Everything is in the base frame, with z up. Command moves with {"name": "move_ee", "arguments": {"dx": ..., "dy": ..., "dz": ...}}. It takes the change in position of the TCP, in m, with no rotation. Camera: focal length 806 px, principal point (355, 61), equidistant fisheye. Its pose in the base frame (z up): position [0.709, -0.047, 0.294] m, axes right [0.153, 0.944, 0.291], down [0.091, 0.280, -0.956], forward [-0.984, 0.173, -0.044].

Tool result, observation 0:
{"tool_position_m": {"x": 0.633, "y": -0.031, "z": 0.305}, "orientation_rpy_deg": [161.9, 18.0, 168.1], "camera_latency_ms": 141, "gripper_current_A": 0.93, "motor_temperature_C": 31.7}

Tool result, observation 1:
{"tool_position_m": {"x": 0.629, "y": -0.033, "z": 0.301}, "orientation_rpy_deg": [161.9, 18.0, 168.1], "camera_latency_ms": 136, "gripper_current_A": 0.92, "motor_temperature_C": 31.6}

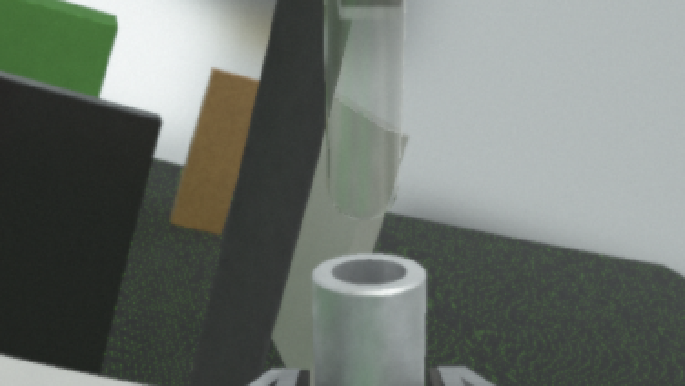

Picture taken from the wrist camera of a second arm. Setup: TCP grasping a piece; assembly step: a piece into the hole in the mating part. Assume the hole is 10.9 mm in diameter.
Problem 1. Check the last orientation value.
[161.9, 18.0, 168.1]
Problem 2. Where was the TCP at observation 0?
{"x": 0.633, "y": -0.031, "z": 0.305}
